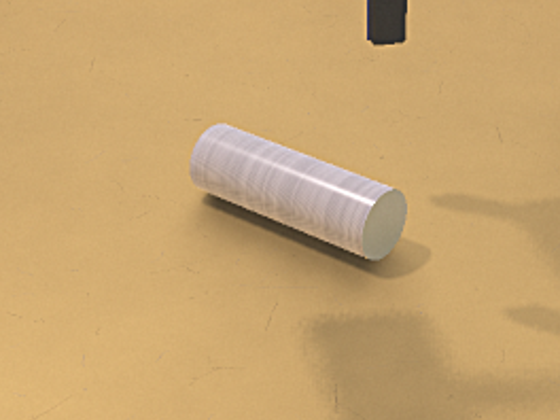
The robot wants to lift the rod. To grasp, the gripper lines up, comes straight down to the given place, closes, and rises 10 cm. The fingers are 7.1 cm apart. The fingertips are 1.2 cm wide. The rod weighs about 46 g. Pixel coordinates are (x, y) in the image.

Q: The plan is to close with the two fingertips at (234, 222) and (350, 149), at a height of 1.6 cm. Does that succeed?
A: Yes.
